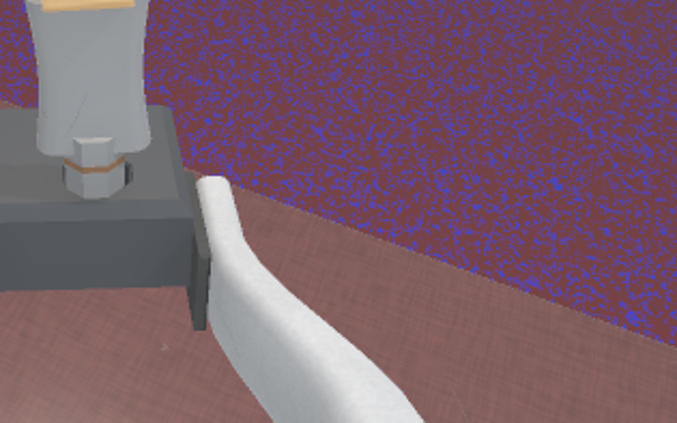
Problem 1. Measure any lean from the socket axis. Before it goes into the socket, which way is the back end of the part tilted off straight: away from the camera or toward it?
The back end is tilted 3° toward the camera.

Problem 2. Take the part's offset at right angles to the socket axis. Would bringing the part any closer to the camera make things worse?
Yes

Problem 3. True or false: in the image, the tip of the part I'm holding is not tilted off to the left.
True

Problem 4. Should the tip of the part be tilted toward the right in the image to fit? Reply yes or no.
no
